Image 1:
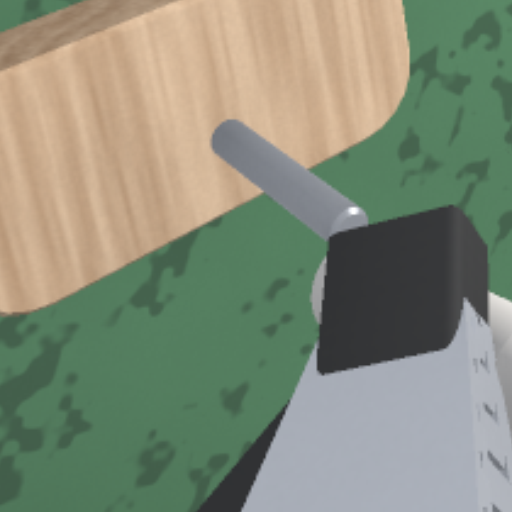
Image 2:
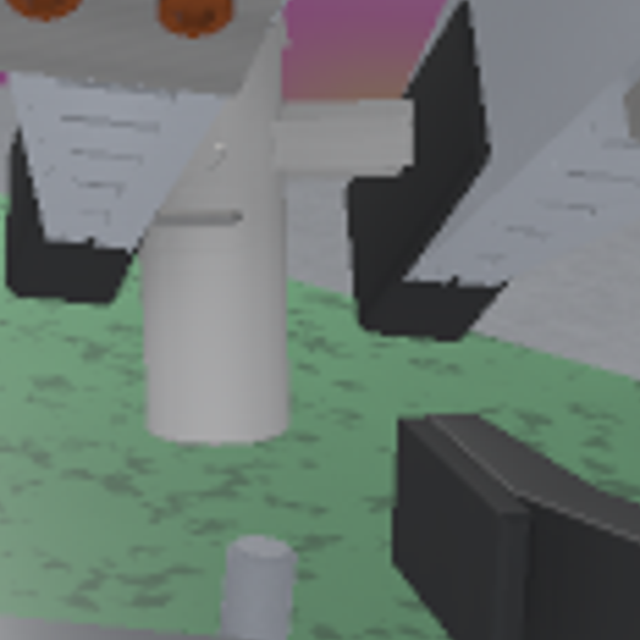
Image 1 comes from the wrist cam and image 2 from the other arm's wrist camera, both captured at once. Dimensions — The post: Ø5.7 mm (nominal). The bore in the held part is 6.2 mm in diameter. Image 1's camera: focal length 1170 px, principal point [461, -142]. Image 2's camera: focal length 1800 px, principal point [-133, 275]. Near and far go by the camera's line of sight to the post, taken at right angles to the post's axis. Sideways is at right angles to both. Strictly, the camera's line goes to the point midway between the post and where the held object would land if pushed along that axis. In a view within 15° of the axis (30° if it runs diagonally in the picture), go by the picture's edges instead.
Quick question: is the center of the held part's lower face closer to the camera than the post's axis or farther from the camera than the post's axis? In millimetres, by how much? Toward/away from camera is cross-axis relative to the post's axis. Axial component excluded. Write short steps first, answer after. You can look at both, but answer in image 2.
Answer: Image 2: leading end at [218, 429], post at [262, 546]
Image 1: leading end at [351, 284], post at [351, 230]
Let g be the gap along the axis, d the offset away from image 2's camera, and s the offset to the right in image 2
s ≈ -4.5 mm
In image 2 it looks 8.6 mm out along the axis: 0.93 g + 0.37 d + 0.01 s = 8.6
In image 1 it looks 4.7 mm across the axis (down is positive): -0.91 d + 0.41 s = 4.7
Solving: g = 12.2 mm, d = -7.2 mm
=> closer, 7.2 mm

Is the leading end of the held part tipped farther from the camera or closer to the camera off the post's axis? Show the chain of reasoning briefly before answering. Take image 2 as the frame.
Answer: If it were straight, the held part would be seen about 72° from end-on
It's seen about 77° from end-on
Its rear end leans 77 - 72 = 5° farther from the camera, so its leading end points closer to the camera
=> closer

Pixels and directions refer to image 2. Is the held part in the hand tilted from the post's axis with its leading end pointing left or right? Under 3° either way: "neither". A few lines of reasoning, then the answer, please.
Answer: Leading end at [218, 429]
20 mm back along its center line: [209, 176]
If it were straight, that would be at [243, 180]
The difference has a component of 34.1 px left
At about 13.27 px/mm, that's 34.1 / 13.27 = 2.6 mm
Its rear end leans asin(2.6 / 20) = 7° that way, so its leading end points right
=> right
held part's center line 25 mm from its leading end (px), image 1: [500, 364]
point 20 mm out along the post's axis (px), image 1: [451, 306]
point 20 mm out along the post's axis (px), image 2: [288, 316]
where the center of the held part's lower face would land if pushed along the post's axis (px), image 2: [203, 571]
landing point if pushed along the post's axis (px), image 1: [295, 238]

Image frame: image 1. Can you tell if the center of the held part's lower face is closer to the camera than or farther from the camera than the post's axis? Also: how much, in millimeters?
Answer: closer, 6.9 mm

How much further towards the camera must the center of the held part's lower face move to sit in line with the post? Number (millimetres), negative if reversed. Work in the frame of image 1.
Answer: -6.9
